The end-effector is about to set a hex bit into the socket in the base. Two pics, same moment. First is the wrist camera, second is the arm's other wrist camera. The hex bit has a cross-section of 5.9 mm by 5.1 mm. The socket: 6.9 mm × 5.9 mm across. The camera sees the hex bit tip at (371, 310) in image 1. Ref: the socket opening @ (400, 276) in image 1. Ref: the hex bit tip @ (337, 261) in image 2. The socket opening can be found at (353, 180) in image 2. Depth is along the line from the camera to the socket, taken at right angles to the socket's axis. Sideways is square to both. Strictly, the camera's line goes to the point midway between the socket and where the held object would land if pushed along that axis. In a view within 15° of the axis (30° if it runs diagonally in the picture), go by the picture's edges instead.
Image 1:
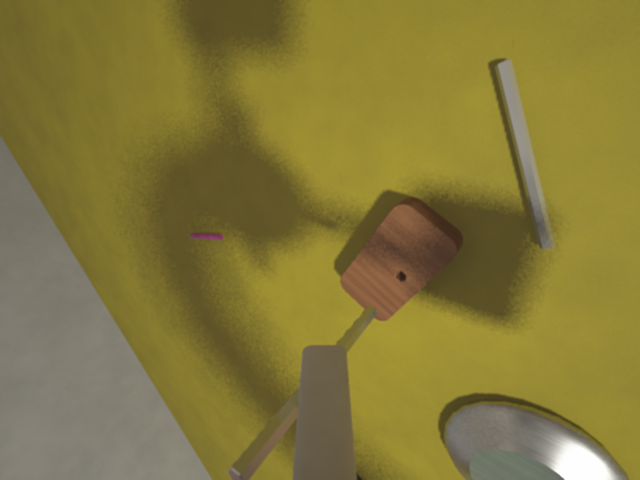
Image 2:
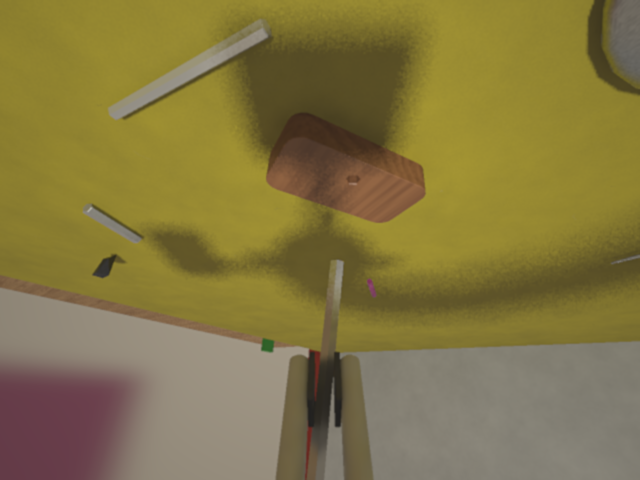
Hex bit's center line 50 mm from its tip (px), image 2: (323, 397)
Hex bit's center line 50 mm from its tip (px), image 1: (309, 387)
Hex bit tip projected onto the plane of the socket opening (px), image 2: (340, 175)
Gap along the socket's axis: 44 mm
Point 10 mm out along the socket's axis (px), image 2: (352, 197)
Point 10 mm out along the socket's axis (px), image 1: (393, 284)
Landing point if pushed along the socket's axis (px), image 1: (406, 268)
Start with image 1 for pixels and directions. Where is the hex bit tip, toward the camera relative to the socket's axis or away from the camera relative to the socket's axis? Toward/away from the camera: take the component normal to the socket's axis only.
Toward
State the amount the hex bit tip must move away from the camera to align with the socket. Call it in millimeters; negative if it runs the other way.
7
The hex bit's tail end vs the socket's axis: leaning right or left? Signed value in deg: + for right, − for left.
0
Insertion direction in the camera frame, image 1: [0.55, -0.37, 0.75]
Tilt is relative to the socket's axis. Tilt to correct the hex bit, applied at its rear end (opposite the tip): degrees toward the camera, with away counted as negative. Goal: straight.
-4°
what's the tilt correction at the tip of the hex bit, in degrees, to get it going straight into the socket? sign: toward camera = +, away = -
+4°
